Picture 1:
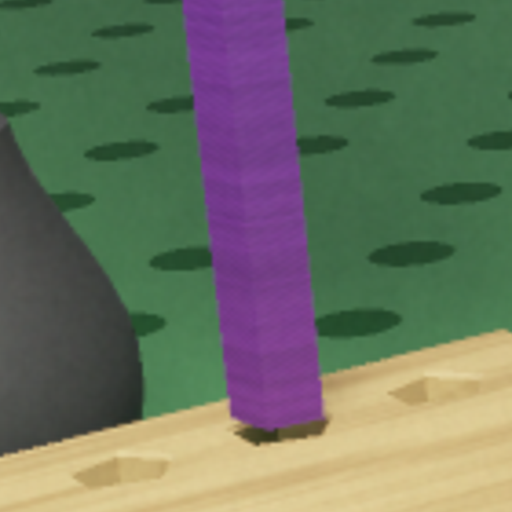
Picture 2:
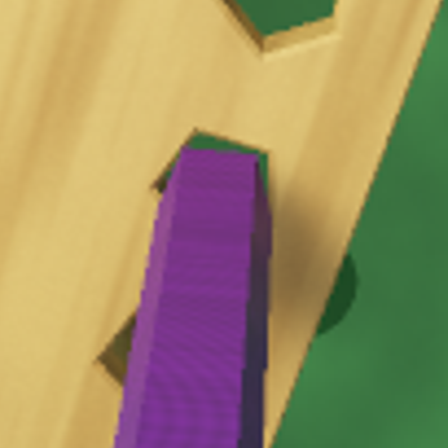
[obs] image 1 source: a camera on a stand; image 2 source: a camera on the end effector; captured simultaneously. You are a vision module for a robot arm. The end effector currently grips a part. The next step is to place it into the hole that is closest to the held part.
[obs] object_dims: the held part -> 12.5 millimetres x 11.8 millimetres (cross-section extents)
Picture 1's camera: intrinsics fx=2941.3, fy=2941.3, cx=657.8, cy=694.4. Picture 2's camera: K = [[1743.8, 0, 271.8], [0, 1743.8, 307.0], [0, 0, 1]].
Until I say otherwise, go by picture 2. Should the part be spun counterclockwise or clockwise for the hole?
Clockwise
